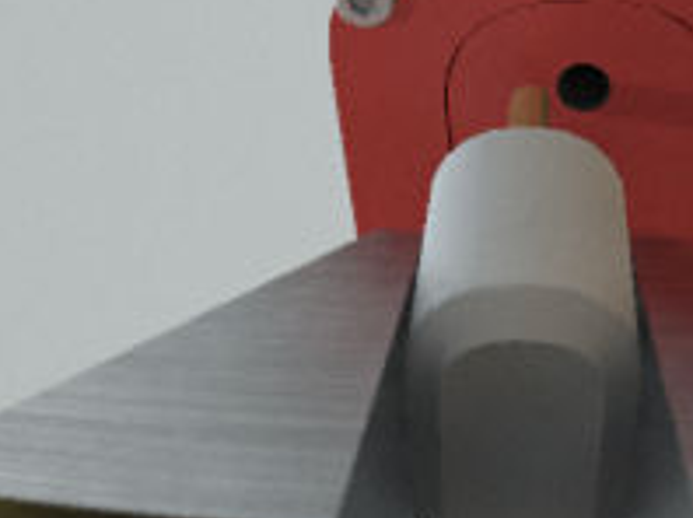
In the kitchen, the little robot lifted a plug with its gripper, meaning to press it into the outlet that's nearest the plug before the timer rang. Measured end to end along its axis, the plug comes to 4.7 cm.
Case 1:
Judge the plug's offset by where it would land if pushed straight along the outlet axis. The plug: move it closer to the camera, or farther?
Closer
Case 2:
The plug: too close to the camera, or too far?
Too far
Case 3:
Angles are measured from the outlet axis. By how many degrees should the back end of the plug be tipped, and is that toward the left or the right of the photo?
4°, toward the left.
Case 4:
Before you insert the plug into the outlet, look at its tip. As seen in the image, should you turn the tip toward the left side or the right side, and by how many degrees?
The right side, 4 degrees
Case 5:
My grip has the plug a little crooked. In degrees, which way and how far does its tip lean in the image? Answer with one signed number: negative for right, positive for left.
4°
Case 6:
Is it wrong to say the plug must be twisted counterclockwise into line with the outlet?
No
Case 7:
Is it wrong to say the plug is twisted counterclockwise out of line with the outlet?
Yes
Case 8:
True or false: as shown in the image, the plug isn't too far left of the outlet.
False
